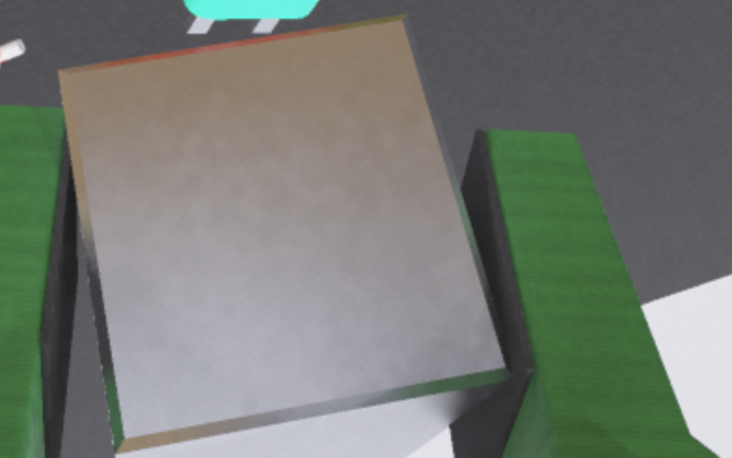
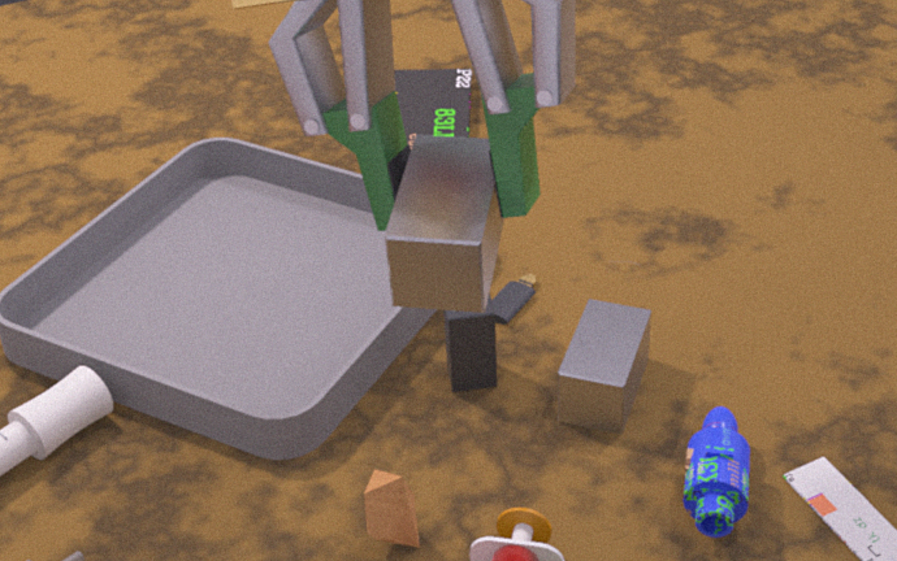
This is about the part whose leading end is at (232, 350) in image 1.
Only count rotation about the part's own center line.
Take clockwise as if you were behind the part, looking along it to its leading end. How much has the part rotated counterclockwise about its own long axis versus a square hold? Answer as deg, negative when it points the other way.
+12.7

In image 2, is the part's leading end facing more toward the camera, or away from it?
toward

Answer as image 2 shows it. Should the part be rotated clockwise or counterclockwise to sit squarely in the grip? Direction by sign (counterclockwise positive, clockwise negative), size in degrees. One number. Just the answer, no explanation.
+12.7
